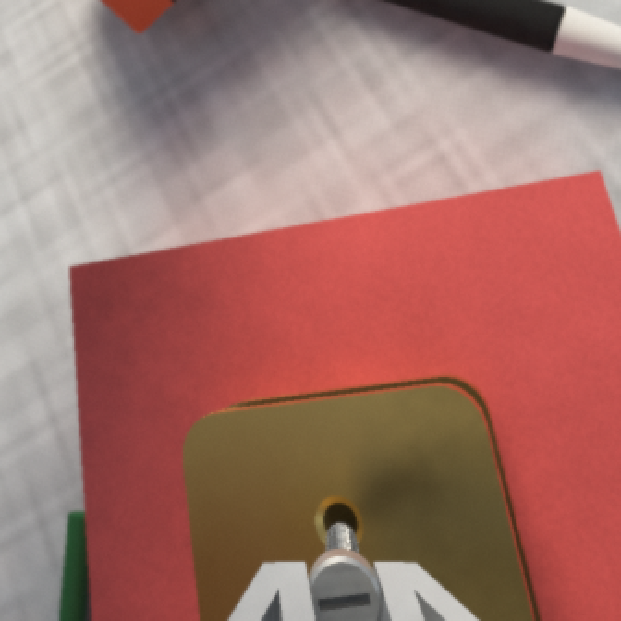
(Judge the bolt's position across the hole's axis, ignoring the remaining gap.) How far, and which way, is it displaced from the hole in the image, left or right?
2.3 mm right
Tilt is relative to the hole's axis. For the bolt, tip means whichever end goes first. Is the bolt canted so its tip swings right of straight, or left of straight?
Left
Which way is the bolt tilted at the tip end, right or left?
Left
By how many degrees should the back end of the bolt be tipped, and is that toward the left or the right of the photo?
11°, toward the left.
